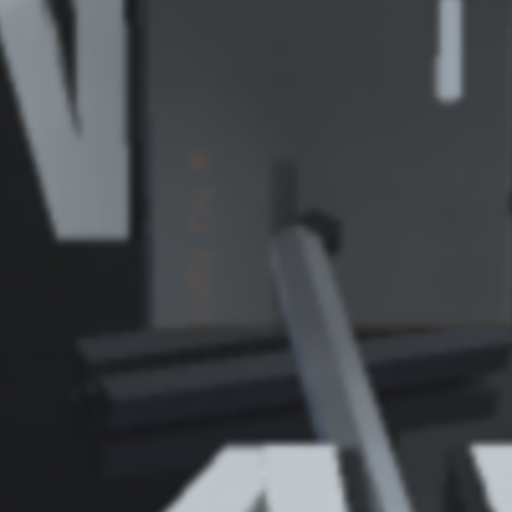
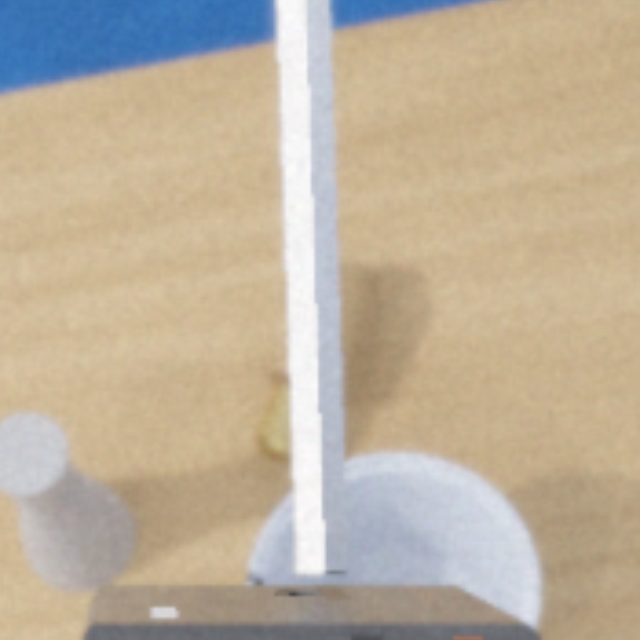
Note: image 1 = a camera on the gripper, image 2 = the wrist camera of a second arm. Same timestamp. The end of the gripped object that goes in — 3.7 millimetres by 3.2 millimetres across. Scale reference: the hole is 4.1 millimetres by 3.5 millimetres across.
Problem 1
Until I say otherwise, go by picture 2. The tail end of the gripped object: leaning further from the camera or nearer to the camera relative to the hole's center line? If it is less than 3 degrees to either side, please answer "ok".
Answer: ok
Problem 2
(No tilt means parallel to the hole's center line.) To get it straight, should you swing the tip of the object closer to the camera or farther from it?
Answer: farther
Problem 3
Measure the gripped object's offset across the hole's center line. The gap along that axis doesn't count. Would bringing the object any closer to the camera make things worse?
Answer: No
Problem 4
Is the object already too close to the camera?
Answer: No
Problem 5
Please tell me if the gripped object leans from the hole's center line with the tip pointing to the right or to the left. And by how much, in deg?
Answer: 2.7 degrees right
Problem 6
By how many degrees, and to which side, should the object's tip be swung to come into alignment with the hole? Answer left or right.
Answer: 2.7 degrees, left
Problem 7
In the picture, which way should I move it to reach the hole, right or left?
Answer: left
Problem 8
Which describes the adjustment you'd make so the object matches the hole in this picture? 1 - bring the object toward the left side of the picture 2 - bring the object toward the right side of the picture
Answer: 1
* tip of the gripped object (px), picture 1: (294, 248)
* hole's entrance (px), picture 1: (315, 237)
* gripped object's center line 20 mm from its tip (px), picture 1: (320, 334)
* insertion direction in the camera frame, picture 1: [0.00, -0.31, 0.95]
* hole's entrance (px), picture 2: (300, 593)
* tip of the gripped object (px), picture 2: (322, 573)
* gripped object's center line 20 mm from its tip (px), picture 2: (311, 258)
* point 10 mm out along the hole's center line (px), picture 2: (302, 436)
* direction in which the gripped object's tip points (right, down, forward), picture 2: [0.04, 0.99, 0.11]
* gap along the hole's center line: 0.0012 m
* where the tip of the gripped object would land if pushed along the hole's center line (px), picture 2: (322, 592)
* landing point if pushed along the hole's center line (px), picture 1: (294, 244)
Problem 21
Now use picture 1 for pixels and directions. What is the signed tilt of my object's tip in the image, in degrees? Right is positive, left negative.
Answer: -2.5°
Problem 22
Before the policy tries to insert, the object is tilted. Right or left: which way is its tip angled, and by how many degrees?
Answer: Left, 2.5 degrees
